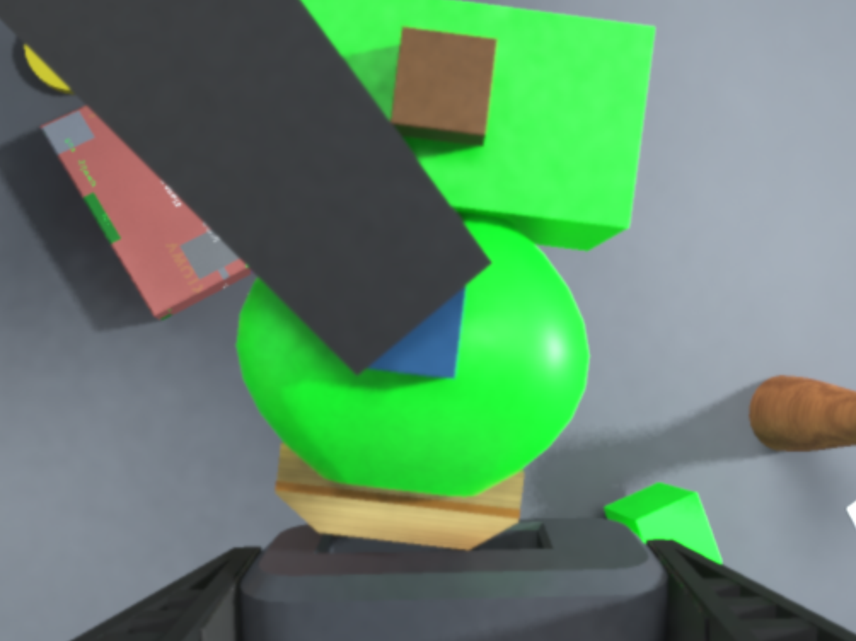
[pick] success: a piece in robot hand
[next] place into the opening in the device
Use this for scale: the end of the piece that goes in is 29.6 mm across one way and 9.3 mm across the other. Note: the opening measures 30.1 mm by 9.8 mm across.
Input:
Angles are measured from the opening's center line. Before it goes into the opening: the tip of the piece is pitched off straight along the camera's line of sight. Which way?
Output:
Toward the lens
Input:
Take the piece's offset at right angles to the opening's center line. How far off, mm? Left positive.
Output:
5 mm
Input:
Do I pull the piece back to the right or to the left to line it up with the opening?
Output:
right
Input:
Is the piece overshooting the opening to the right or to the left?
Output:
left
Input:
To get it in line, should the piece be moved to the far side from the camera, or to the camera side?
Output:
To the far side from the camera, 10 mm.
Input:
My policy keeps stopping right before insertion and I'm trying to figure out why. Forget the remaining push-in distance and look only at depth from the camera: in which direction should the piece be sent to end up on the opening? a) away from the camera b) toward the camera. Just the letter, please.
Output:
a
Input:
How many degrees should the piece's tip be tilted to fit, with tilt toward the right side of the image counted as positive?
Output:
8°
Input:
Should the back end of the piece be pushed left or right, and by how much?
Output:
Left, 8°
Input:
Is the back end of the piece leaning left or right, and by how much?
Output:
Right, 8°
